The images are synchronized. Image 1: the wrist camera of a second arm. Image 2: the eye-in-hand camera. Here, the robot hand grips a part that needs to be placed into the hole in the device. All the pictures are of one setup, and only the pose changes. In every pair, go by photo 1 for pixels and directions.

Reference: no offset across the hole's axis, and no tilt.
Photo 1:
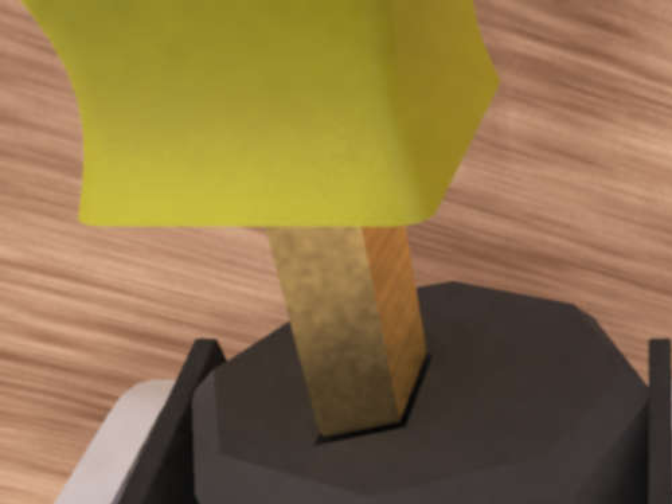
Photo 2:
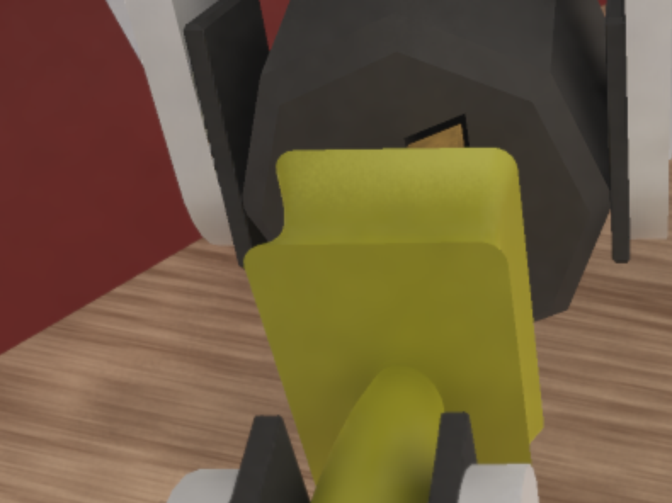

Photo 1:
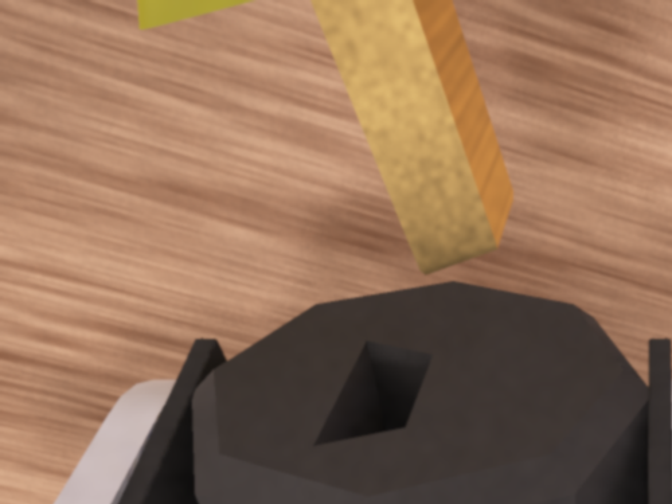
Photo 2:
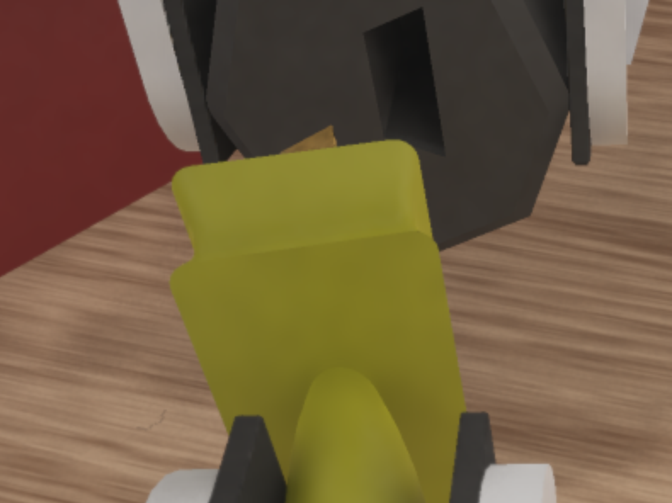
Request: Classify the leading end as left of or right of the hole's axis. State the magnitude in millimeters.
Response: Right, 9 mm
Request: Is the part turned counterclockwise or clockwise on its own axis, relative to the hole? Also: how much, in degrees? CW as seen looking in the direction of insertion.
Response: 0°
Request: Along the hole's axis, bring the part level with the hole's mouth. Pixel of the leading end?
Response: (489, 357)

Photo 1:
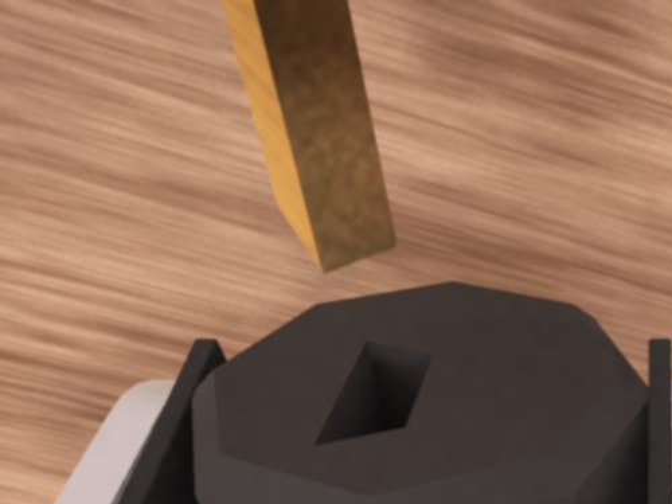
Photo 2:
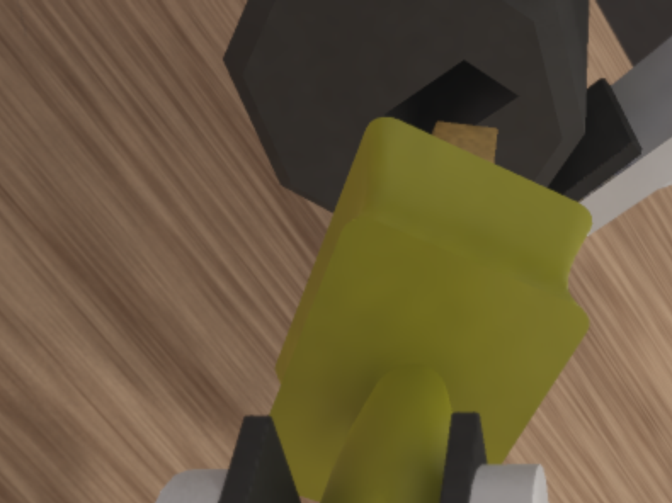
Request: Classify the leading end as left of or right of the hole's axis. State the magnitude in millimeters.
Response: Left, 1 mm
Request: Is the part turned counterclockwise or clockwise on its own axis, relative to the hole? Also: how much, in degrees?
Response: Counterclockwise, 29°
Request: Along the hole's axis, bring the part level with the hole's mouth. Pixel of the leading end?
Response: (374, 401)
